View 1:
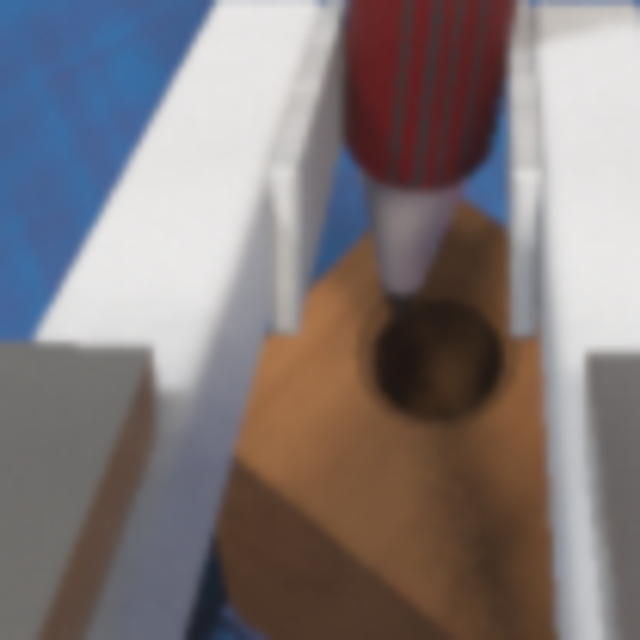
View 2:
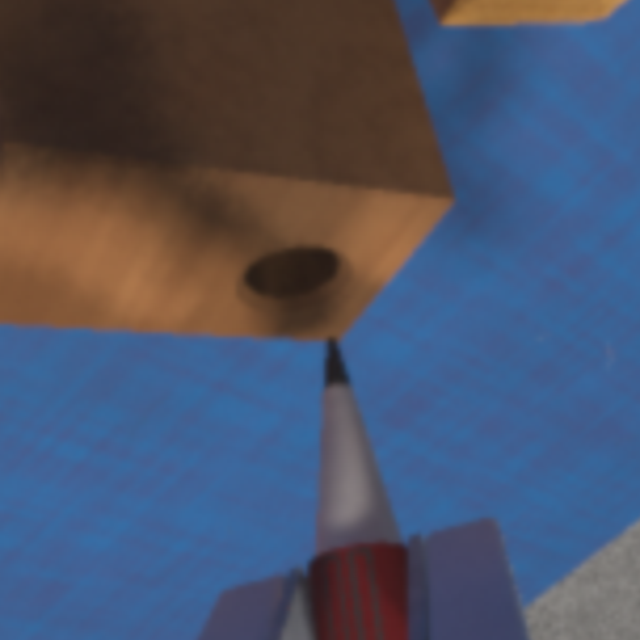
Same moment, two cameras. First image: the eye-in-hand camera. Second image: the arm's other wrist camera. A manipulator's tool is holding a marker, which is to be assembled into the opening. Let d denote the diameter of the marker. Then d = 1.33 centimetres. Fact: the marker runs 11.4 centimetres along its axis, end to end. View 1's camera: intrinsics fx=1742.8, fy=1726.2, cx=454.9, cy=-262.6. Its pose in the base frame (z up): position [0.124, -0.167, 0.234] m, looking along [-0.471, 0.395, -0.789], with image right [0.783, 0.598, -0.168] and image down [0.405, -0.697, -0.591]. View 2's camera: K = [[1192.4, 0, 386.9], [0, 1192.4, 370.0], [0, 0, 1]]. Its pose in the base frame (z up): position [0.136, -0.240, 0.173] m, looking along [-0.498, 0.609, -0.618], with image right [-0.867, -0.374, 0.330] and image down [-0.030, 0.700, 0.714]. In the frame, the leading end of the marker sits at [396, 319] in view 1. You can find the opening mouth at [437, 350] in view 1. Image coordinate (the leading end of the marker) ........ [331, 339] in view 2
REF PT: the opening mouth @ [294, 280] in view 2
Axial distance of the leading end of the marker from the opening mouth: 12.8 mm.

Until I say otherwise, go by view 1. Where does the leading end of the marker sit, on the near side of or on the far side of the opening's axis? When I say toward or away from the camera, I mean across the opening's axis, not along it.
Near side

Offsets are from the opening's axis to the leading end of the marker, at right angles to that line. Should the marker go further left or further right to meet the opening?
right

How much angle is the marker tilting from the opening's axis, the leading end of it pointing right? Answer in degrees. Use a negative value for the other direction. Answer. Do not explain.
-5

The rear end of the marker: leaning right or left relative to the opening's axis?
Right

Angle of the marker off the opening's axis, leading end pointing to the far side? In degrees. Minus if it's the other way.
-1
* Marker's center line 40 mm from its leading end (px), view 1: [426, 54]
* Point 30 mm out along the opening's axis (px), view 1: [432, 182]
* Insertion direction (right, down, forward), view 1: [0.01, 0.75, 0.66]
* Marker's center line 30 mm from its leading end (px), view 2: [360, 556]
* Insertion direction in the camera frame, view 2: [-0.22, -0.87, 0.44]
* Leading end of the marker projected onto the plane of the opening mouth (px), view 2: [312, 259]
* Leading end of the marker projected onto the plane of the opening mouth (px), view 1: [400, 385]
